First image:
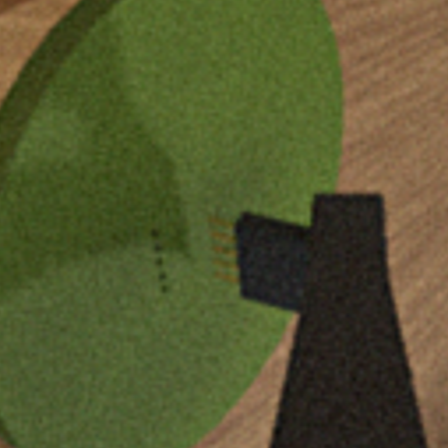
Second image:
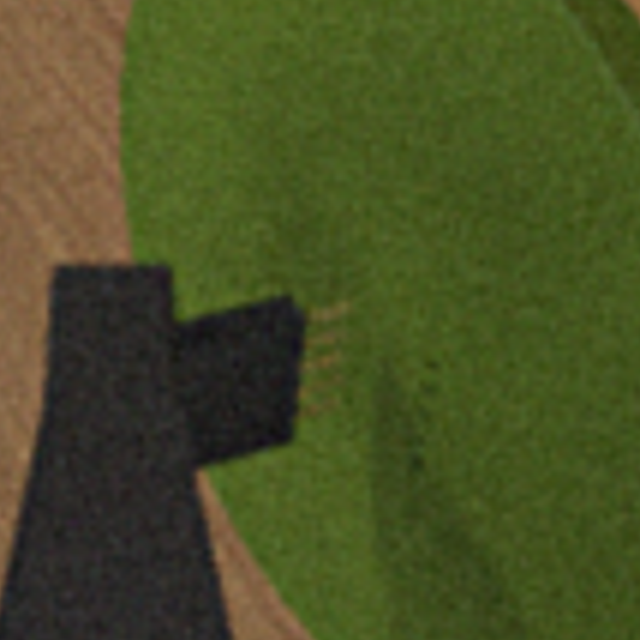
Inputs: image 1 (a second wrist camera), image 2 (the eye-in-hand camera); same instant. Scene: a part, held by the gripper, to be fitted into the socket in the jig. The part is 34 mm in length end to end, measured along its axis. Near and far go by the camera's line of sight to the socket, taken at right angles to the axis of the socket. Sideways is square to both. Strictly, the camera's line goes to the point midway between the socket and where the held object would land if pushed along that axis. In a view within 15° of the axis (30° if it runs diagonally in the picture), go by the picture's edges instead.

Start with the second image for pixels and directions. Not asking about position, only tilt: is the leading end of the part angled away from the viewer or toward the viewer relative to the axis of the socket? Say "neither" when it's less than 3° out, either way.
toward
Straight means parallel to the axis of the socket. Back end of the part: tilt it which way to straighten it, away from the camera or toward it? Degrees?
Toward the camera, 5.9°
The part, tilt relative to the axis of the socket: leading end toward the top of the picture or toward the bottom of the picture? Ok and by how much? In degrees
down, 6.8°
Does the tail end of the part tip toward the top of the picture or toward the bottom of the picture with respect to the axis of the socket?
up
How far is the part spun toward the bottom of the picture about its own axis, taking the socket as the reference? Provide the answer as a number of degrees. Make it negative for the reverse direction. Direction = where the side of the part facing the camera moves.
0.8
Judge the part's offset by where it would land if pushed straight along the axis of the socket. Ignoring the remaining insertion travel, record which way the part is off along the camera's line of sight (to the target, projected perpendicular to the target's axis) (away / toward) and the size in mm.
Away, 5.0 mm
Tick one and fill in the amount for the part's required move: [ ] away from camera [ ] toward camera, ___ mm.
Toward camera, 5.0 mm
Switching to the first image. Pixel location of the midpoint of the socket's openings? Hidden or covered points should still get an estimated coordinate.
[160, 261]
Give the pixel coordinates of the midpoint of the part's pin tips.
[212, 247]
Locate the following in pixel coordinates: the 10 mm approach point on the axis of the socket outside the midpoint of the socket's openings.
[203, 281]
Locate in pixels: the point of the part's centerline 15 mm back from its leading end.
[284, 266]
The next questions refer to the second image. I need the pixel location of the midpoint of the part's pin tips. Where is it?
[342, 356]
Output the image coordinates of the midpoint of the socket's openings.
[424, 416]
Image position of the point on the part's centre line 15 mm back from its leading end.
[220, 389]
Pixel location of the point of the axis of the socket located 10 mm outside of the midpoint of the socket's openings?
[352, 450]
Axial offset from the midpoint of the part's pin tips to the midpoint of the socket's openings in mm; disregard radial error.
3.7 mm
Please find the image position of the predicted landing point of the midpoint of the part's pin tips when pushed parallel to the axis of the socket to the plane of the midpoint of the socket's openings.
[368, 345]
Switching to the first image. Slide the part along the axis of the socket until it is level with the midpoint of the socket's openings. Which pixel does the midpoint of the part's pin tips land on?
[197, 241]
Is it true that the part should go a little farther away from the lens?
No
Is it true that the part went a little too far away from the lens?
Yes
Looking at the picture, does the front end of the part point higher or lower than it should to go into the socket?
lower
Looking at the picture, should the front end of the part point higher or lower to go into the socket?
higher
